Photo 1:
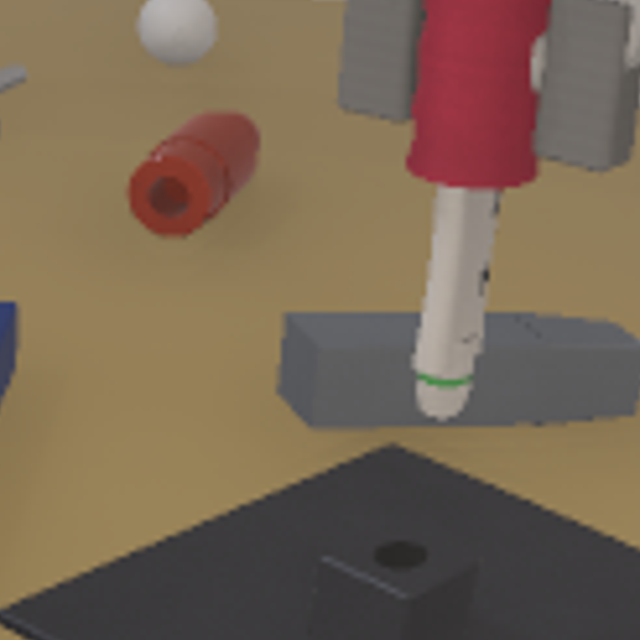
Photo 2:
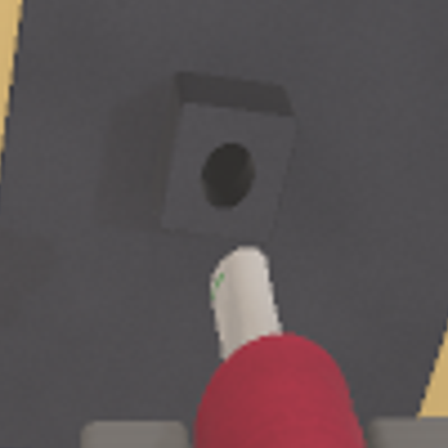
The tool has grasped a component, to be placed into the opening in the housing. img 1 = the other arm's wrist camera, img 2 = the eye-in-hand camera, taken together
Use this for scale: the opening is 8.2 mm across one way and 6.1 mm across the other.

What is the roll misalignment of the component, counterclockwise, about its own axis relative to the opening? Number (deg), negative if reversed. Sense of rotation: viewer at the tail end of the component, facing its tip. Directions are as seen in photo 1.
9.4
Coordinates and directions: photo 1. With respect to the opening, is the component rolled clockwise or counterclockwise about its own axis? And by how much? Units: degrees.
counterclockwise, 9.4 degrees
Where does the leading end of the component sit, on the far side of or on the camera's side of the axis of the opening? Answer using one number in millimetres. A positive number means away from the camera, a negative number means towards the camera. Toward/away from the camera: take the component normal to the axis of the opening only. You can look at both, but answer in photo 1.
2.9
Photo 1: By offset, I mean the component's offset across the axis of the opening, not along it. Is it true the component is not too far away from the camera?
No
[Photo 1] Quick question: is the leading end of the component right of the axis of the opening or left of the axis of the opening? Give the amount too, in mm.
right, 2.0 mm
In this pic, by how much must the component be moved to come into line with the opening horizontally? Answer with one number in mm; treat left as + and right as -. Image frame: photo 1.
+2.0 mm
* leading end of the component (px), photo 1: (440, 409)
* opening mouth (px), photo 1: (400, 555)
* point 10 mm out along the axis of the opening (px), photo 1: (412, 478)
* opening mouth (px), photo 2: (227, 176)
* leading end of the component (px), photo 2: (236, 278)
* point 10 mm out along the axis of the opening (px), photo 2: (237, 214)
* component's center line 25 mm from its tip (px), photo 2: (267, 412)
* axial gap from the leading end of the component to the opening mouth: 17.8 mm
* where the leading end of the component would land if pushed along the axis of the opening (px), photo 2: (219, 204)
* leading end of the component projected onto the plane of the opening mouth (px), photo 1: (418, 547)
